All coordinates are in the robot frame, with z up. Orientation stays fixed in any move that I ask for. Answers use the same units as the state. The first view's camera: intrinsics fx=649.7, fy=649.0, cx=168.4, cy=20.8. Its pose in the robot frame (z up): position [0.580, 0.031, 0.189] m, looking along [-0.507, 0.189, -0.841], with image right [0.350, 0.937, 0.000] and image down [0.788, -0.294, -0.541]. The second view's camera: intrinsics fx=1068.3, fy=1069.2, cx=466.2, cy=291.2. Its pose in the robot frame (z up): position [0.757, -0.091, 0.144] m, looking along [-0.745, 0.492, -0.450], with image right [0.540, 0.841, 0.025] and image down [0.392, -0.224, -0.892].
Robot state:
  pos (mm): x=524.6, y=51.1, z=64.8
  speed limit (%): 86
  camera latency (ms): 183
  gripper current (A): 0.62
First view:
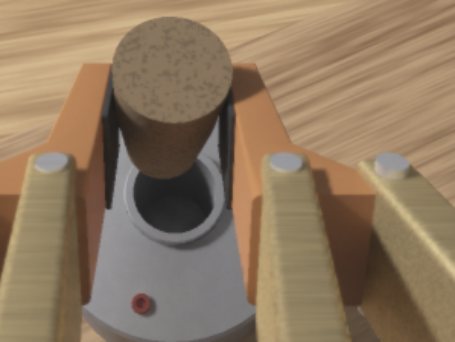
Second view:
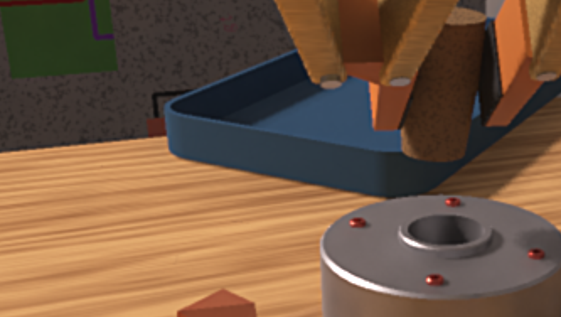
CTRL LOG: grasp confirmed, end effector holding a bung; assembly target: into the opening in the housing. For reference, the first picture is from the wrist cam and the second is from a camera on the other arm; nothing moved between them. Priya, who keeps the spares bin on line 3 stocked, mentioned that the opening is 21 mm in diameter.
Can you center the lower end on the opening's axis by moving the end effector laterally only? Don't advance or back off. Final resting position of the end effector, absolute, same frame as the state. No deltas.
x=529.6, y=52.3, z=64.8

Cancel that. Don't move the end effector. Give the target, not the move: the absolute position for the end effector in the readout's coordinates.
x=524.6, y=51.1, z=64.8

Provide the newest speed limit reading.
86%
